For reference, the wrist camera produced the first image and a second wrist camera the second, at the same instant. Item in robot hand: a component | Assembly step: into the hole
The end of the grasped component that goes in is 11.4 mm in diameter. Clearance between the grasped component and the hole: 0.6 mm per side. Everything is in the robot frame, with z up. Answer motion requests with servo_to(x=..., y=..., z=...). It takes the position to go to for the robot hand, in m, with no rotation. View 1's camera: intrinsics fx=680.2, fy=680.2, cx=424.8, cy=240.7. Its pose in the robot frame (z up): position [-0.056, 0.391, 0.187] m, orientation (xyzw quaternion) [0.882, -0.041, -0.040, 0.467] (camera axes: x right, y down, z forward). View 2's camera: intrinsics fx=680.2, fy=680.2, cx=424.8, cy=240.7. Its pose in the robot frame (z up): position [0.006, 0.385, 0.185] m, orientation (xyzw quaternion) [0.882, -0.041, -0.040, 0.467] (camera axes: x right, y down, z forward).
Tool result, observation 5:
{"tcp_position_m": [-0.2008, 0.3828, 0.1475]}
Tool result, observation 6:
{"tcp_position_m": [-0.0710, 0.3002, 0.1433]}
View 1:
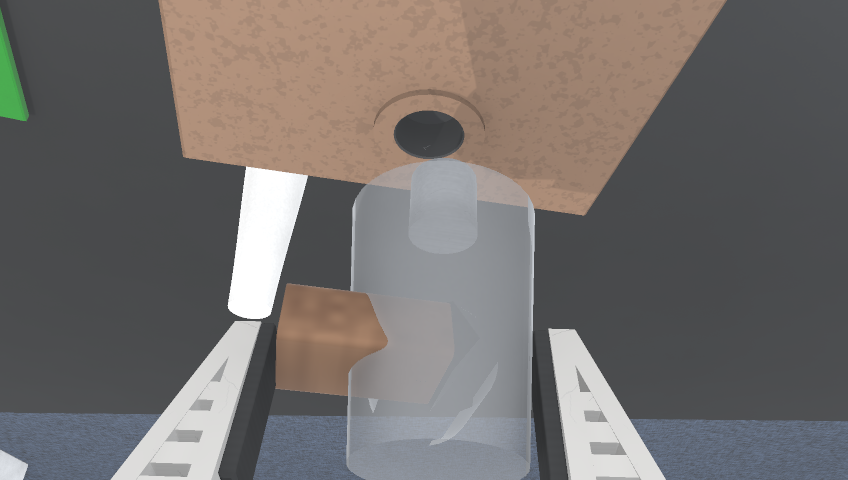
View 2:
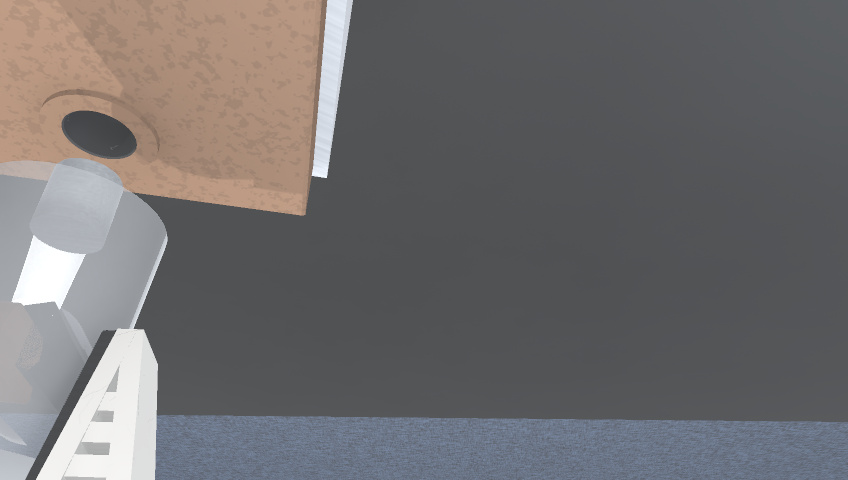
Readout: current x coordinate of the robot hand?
-0.0710 m
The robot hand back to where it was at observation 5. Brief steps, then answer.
Now at [-0.0710, 0.3002, 0.1433]
Move by [-0.1298, 0.0826, 0.0042]
x: -0.0710 - 0.1298 = -0.2008
y: 0.3002 + 0.0826 = 0.3828
z: 0.1433 + 0.0042 = 0.1475
Final answer: servo_to(x=-0.2008, y=0.3828, z=0.1475)
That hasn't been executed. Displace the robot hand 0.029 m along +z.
servo_to(x=-0.0710, y=0.3002, z=0.1723)
